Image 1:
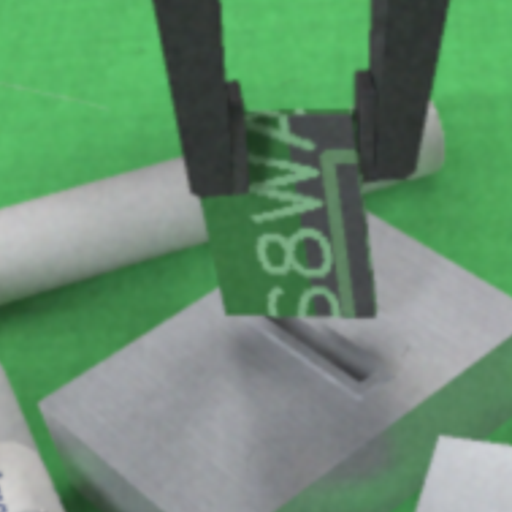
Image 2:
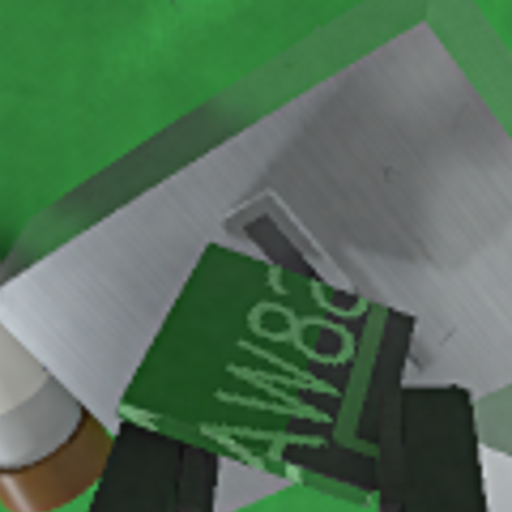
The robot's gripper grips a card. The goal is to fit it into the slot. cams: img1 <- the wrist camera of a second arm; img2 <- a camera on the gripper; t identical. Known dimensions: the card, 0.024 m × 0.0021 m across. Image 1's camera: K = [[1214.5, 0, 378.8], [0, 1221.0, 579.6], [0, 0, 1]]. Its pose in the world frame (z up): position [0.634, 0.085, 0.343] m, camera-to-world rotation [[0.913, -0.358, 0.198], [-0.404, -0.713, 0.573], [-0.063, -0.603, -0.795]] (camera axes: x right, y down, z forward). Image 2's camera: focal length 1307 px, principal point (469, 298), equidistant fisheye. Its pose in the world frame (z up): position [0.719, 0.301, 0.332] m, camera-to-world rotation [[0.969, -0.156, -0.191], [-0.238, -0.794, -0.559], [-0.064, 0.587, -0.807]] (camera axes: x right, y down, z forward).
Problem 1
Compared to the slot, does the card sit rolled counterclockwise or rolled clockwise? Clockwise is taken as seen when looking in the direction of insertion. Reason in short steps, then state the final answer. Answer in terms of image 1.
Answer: Across its leading end, its midline runs from (227, 312) to (376, 315)
Matched to the slot, that would run from (252, 287) to (352, 342)
So it's rolled about 36° counterclockwise
Answer: Counterclockwise
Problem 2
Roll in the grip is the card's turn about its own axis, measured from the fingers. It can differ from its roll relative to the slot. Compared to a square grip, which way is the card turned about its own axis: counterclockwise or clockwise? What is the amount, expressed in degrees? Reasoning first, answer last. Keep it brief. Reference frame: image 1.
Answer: Across its leading end, its midline runs from (227, 312) to (376, 315)
Square in the fingers, that would run from (224, 329) to (376, 299)
So it's rolled about 22° clockwise
Answer: Clockwise, 22°
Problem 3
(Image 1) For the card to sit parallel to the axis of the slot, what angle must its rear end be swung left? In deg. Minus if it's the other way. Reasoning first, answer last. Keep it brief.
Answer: Leading end at (301, 313)
30 mm back along its center line: (269, 126)
If it were straight, that would be at (275, 140)
The difference has a component of 4.5 px left
At about 7.34 px/mm, that's 4.5 / 7.34 = 0.6 mm
Its rear end leans asin(0.6 / 30) = 1° that way, so its leading end points right
Answer: -1
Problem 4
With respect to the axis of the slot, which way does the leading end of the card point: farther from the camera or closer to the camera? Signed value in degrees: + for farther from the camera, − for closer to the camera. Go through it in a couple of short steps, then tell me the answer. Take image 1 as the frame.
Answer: Leading end at (301, 313)
30 mm back along its center line: (269, 126)
If it were straight, that would be at (275, 140)
The difference has a component of 16.6 px farther from the camera
At about 4.2 px/mm, that's 16.6 / 4.2 = 4.0 mm
Its rear end leans asin(4.0 / 30) = 8° that way, so its leading end points closer to the camera
Answer: -8
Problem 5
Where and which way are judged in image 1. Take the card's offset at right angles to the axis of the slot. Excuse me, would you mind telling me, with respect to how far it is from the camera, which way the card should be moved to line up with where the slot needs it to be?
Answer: Nearer the camera
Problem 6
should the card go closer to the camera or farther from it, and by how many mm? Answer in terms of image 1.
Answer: closer to the camera, 3.5 mm
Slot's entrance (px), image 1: (312, 338)
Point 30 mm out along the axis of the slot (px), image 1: (288, 168)
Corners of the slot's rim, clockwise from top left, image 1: (250, 307), (267, 296), (377, 371), (360, 383)
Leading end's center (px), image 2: (310, 286)
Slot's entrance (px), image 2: (324, 302)
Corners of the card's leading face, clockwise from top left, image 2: (209, 240), (416, 316), (410, 331), (204, 256)
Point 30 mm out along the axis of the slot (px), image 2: (276, 490)
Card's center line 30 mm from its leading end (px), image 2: (249, 442)
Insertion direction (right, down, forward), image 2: [0.06, -0.59, 0.81]
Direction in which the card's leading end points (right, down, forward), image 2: [0.08, -0.47, 0.88]
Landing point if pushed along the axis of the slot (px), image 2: (313, 275)
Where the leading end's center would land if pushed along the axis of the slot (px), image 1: (302, 324)
